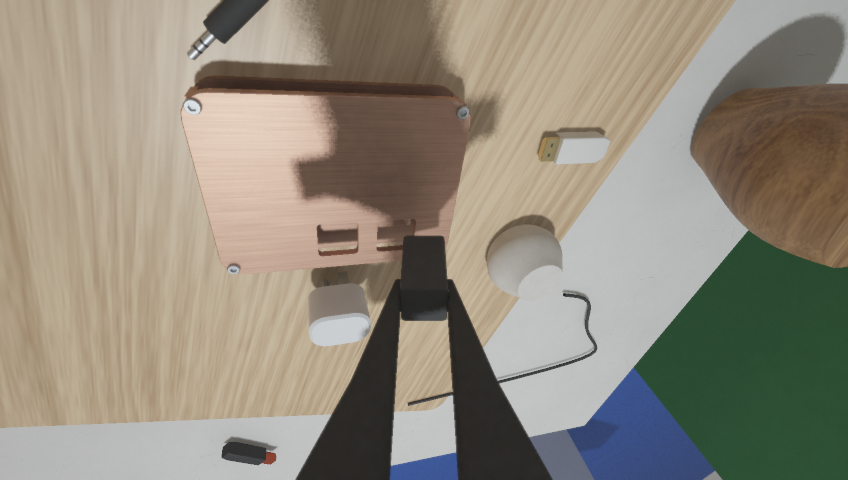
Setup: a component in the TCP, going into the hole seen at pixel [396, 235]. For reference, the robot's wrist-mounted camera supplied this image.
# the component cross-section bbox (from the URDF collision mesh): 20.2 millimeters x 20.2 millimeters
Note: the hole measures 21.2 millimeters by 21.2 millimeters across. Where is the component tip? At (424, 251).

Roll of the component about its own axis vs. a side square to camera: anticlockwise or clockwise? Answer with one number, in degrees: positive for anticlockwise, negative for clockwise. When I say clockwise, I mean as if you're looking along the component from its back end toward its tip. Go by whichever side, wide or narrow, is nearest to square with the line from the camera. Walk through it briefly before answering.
Across its tip, its midline runs from (404, 251) to (443, 251)
Square to the camera, that would run from (404, 251) to (443, 251)
So it's rolled about 0°
=> 0
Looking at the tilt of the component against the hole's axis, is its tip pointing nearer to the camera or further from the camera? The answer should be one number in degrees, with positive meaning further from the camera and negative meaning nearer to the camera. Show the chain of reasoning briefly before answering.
Tip at (424, 251)
30 mm back along its center line: (424, 294)
If it were straight, that would be at (441, 293)
The difference has a component of 4.0 px nearer to the camera
At about 1.49 px/mm, that's 4.0 / 1.49 = 2.7 mm
Its back end leans asin(2.7 / 30) = 5° that way, so its tip points further from the camera
=> 5
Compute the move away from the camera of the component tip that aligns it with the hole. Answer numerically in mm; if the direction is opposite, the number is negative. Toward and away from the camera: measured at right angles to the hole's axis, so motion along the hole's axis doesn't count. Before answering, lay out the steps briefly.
Tip at (424, 251), hole at (396, 235)
Gap along the axis ≈ 22.7 mm
Pushed straight in, it lands at (413, 225)
Its miss has a component of 3.6 px nearer to the camera
Scale that way ≈ 1.42 px/mm
Offset = 3.6 / 1.42 = 2.5 mm
=> 2.5
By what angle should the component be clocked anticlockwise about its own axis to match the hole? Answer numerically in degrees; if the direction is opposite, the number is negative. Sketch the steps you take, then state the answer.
Across its tip, its midline runs from (404, 251) to (443, 251)
Matched to the hole, that would run from (404, 249) to (442, 252)
So it's rolled about 7° anticlockwise
=> -7
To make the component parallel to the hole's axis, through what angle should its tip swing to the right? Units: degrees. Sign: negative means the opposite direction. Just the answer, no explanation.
-14
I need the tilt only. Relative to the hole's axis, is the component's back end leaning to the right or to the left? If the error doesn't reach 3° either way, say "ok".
Left
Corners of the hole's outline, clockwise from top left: (377, 220), (416, 218), (412, 249), (376, 252)
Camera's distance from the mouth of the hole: 20.9 cm
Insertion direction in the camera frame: [-0.26, -0.60, 0.75]
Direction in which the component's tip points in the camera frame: [0.00, -0.61, 0.79]
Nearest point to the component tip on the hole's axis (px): (405, 262)
